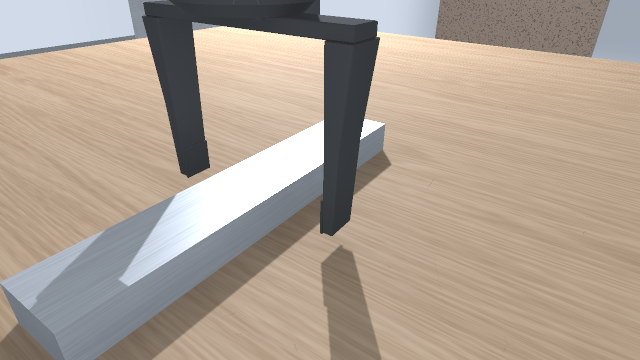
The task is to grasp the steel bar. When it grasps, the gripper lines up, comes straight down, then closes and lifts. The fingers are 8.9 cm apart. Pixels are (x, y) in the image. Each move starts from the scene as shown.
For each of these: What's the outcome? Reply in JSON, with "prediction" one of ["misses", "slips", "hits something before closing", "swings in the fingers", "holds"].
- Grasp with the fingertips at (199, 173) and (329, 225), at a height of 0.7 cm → {"prediction": "holds"}
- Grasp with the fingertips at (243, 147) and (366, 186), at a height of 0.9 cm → {"prediction": "swings in the fingers"}
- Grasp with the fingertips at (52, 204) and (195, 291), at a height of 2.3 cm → {"prediction": "misses"}
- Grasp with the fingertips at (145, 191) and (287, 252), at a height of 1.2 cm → {"prediction": "swings in the fingers"}
